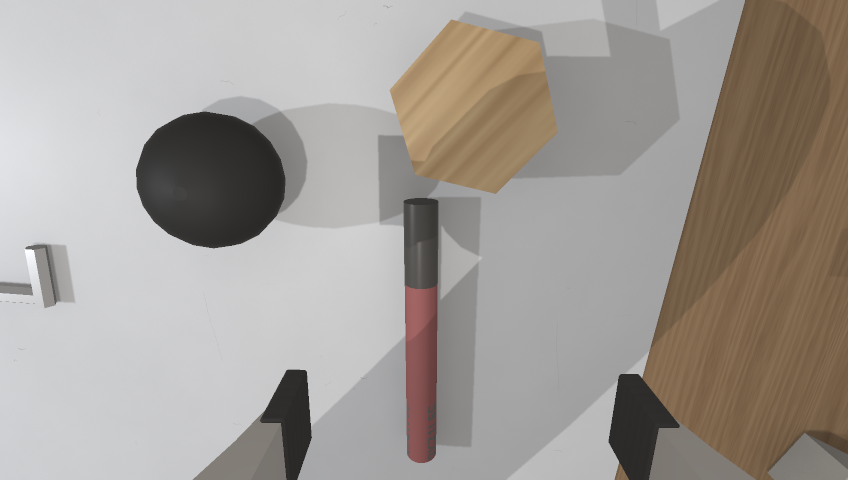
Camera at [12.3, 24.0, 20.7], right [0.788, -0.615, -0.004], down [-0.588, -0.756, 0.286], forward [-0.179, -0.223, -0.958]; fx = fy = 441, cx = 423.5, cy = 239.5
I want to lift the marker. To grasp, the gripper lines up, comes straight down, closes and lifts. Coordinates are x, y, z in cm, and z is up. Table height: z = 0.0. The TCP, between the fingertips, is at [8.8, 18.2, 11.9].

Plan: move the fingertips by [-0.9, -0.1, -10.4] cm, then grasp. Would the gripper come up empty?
Yes

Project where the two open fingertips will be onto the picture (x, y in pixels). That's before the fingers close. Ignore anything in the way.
[353, 272] and [506, 274]
